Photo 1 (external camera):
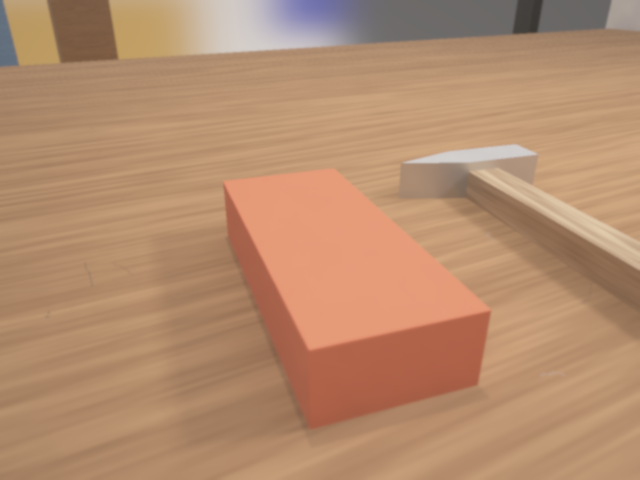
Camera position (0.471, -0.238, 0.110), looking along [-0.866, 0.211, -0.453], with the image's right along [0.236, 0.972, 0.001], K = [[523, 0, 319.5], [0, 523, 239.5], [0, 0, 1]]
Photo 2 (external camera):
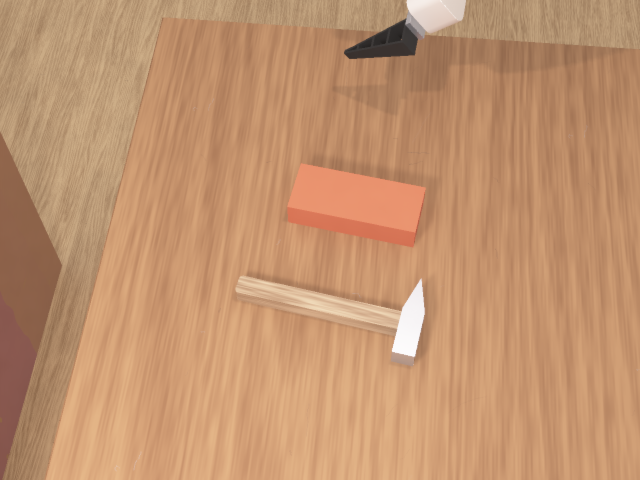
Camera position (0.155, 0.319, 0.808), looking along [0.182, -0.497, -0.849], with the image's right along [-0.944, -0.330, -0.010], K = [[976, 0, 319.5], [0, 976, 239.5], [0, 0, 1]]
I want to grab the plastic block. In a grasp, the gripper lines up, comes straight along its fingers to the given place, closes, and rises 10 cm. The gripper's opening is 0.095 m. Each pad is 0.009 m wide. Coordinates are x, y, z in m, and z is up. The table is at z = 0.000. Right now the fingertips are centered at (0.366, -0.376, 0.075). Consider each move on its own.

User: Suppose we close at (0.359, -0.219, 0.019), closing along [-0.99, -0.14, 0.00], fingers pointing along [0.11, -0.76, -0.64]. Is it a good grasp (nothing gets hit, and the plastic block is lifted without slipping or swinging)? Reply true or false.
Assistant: false

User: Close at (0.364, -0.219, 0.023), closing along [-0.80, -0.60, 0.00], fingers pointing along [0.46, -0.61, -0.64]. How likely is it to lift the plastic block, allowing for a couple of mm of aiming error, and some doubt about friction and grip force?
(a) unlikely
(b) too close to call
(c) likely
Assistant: a

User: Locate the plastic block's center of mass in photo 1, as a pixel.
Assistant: (325, 263)

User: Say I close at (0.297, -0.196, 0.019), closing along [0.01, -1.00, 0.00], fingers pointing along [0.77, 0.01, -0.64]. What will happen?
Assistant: It's held firmly, and lifts cleanly.

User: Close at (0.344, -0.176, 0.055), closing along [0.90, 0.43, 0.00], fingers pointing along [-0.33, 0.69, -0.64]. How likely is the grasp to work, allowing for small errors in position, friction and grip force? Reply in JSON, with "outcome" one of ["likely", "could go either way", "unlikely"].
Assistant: {"outcome": "unlikely"}

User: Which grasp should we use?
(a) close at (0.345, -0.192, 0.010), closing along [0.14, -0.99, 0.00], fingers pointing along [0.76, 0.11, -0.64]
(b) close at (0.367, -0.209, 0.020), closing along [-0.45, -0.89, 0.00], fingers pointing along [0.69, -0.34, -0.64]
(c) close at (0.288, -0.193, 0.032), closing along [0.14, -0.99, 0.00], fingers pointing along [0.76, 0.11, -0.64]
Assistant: (a)

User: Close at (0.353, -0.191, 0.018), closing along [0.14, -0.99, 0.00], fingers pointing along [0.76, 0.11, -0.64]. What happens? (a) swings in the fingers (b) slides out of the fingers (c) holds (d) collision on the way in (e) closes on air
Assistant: c

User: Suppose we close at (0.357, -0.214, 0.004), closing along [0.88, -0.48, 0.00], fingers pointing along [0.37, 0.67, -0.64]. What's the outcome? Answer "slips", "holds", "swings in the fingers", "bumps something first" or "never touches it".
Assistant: bumps something first

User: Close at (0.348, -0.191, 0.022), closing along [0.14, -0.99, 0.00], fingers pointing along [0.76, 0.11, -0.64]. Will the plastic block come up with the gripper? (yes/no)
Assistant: yes

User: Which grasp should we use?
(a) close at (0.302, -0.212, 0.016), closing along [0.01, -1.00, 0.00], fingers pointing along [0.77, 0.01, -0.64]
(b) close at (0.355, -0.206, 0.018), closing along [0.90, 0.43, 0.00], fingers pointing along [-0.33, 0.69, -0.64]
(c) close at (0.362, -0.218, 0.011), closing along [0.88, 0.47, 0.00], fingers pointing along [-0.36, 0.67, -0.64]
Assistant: (a)
